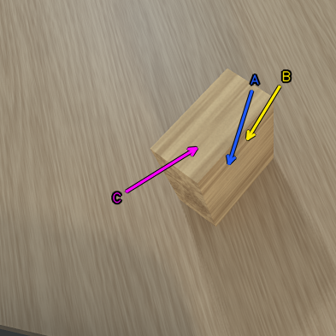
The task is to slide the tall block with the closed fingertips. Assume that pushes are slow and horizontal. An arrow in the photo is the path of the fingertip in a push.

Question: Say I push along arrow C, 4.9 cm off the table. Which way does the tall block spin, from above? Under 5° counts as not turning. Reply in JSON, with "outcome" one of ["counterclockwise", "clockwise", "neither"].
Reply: {"outcome": "neither"}
